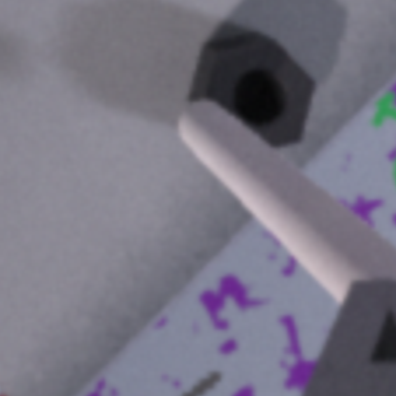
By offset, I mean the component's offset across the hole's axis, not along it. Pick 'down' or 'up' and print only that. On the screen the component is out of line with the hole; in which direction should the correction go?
up
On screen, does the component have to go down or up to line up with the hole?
Up
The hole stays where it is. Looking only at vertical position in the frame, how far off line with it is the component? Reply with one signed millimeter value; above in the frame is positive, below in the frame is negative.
-3 mm
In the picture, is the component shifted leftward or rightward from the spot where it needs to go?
It's shifted leftward.
